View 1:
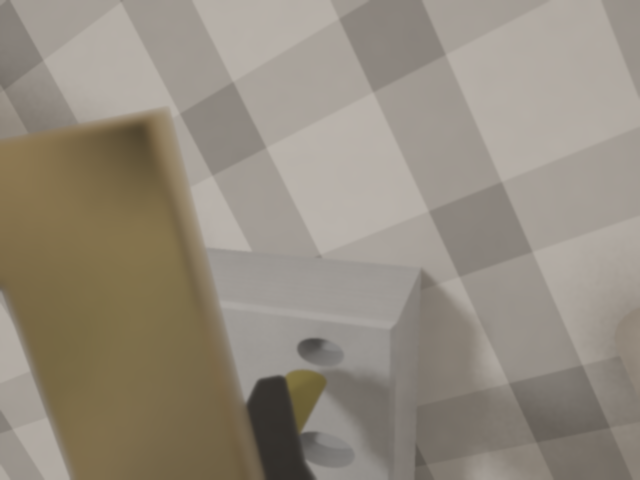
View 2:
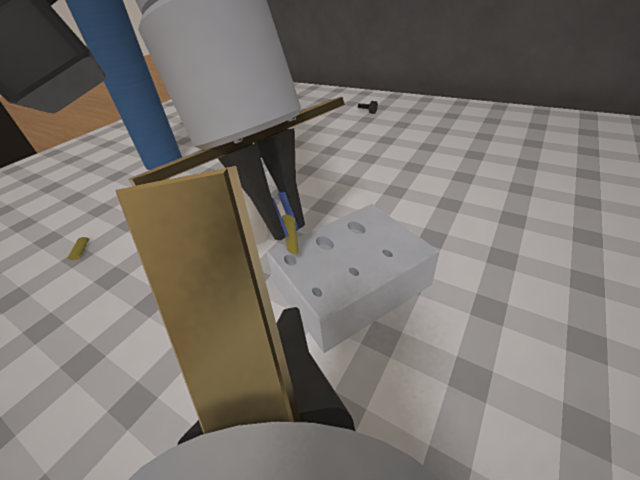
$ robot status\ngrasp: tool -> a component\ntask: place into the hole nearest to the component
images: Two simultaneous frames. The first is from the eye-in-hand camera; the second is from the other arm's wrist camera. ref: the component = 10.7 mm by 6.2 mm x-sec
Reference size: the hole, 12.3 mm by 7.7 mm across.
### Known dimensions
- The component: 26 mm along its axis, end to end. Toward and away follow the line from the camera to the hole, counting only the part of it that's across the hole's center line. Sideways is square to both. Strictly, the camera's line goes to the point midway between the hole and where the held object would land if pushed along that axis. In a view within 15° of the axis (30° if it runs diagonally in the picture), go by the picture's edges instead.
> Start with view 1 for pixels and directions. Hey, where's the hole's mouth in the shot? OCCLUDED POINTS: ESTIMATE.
[320, 352]

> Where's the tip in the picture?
[305, 380]

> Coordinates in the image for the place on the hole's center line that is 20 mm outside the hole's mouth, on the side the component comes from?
[290, 398]

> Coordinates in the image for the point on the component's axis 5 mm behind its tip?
[297, 393]

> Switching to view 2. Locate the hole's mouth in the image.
[290, 260]

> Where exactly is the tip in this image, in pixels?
[292, 249]

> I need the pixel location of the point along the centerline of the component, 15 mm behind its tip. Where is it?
[290, 232]

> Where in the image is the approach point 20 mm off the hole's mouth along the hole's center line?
[286, 238]

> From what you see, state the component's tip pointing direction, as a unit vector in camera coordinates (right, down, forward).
[0.05, 0.76, 0.64]

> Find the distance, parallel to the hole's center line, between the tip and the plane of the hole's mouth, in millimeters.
9 mm

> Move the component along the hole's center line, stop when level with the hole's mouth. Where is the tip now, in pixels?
[294, 258]

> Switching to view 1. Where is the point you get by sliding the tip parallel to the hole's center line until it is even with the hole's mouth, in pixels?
[317, 361]

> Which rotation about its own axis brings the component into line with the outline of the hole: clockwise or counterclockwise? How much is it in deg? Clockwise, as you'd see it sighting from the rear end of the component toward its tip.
9.7° clockwise

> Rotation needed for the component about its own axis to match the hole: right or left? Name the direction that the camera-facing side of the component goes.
Right

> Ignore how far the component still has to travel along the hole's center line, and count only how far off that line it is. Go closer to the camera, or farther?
Closer.

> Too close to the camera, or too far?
Too far.

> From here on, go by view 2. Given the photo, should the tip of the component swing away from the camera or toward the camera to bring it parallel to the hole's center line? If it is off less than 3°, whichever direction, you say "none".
none

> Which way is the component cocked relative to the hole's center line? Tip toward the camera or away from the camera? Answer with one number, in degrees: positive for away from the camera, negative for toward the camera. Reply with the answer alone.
-0.9

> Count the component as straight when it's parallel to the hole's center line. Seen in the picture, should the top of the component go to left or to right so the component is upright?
left
